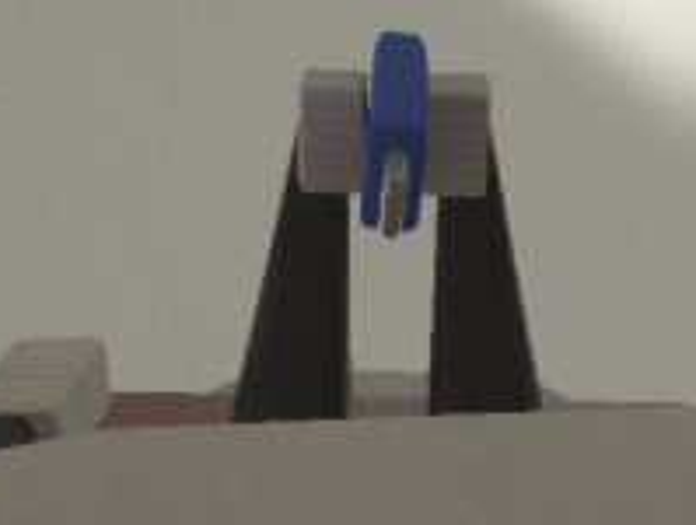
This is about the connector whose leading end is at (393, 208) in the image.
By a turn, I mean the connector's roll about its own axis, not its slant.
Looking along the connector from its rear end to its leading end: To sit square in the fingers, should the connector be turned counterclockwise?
No
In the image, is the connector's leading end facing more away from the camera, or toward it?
Toward
